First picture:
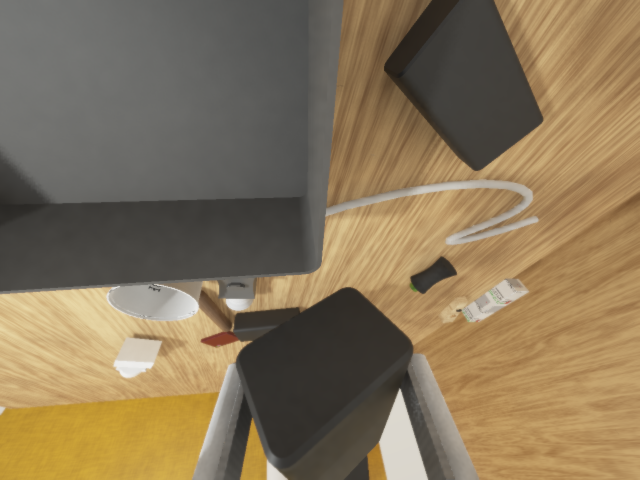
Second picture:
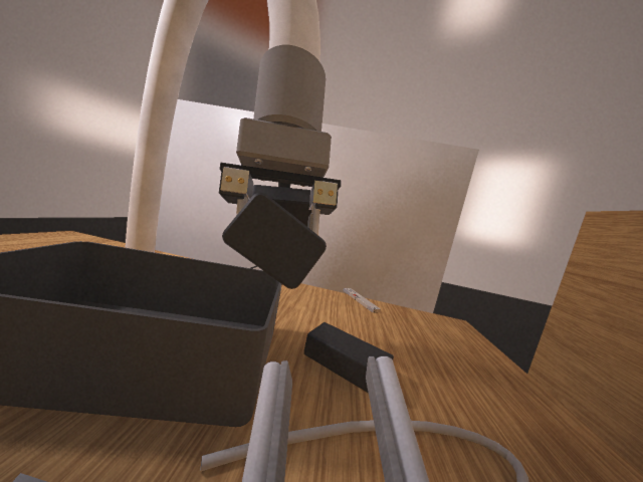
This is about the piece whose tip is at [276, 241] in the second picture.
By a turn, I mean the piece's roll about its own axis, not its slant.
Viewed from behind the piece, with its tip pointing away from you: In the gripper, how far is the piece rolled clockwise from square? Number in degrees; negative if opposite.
-32
